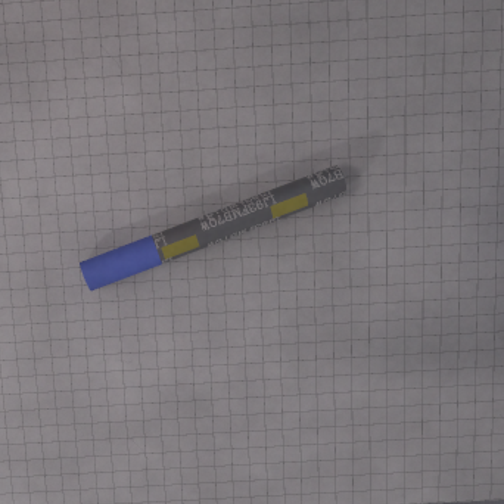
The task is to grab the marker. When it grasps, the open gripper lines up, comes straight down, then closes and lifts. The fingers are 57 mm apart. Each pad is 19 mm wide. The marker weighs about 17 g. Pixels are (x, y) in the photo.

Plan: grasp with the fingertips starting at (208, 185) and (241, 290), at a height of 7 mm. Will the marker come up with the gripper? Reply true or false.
true
